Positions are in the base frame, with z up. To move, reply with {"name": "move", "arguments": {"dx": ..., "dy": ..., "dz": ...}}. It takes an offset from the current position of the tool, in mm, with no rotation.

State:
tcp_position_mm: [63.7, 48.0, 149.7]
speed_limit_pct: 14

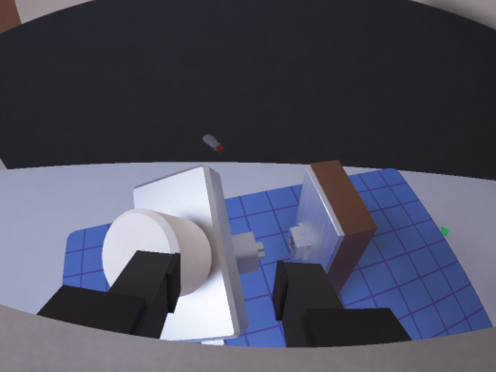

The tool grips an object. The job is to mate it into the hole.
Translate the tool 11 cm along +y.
{"name": "move", "arguments": {"dx": 0.0, "dy": 110.0, "dz": 0.0}}
